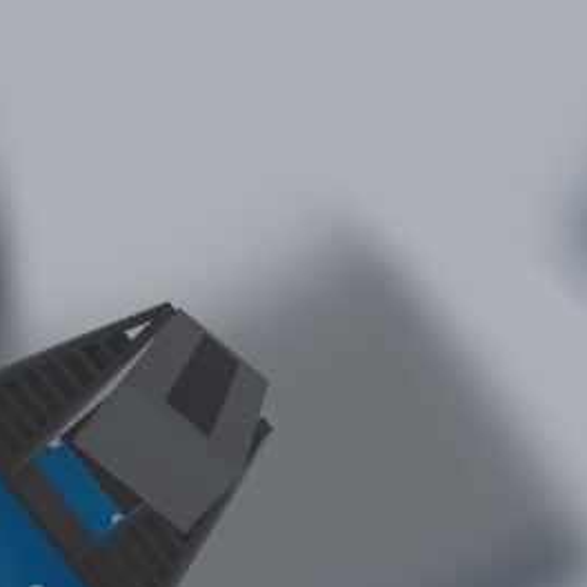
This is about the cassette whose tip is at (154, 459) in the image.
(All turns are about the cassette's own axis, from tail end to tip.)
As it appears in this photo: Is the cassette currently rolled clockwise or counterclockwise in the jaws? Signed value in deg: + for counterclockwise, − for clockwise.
+9
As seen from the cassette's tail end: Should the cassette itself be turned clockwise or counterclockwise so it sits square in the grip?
counterclockwise
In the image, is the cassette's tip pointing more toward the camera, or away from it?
toward
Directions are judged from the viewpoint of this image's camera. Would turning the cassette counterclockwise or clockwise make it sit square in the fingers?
clockwise
